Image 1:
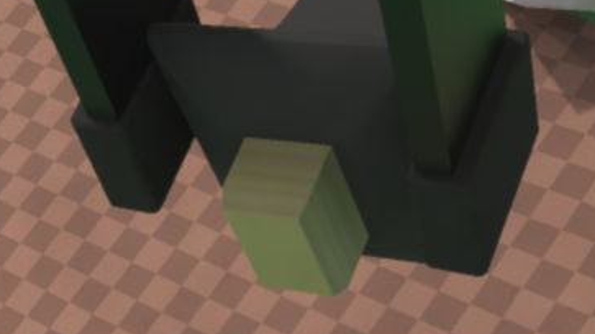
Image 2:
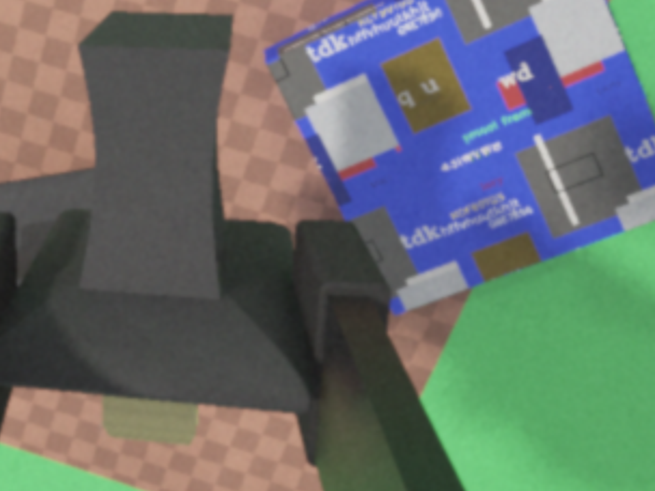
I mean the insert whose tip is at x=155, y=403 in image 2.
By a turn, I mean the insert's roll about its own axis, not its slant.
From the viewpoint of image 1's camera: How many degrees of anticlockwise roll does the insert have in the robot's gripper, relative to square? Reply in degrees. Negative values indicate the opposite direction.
+6
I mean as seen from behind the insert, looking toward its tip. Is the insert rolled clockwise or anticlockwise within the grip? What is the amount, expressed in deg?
clockwise, 6°
